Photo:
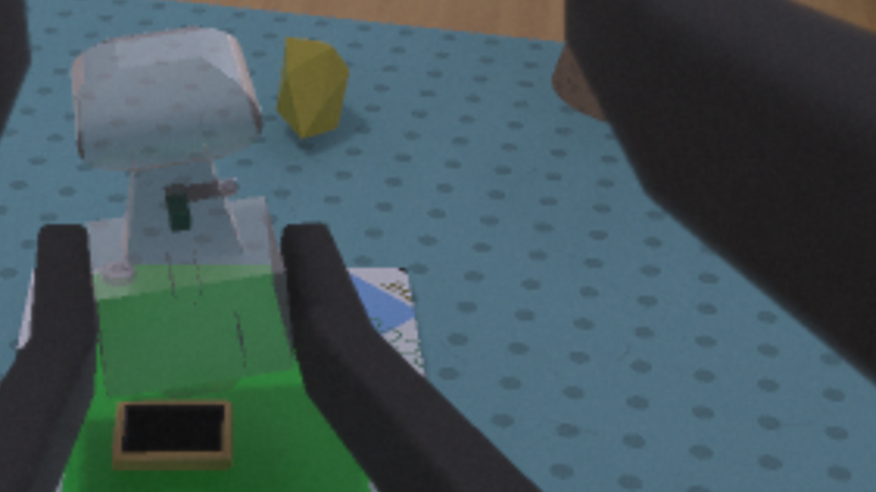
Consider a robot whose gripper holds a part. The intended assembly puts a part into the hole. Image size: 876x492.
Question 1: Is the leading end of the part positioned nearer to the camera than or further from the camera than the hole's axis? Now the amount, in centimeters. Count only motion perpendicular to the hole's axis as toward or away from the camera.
further, 0.33 cm

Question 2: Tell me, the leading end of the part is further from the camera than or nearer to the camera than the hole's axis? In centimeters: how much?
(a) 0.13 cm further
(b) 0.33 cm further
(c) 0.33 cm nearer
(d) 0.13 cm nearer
b

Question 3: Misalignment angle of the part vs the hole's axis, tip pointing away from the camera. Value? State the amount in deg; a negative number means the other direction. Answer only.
0

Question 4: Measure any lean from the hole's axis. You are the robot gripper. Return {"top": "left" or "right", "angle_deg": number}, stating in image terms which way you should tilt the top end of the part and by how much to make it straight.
{"top": "right", "angle_deg": 5}

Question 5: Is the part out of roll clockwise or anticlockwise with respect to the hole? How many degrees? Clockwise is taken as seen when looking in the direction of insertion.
anticlockwise, 7°

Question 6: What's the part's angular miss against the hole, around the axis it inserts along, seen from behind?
7 degrees counterclockwise
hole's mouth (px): (173, 427)
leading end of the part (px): (198, 380)
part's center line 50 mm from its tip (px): (165, 114)
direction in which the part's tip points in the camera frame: [0.09, 0.91, 0.40]

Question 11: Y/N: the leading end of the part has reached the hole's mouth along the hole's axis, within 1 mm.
no
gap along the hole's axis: 0.70 cm
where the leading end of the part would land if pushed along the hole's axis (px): (199, 414)
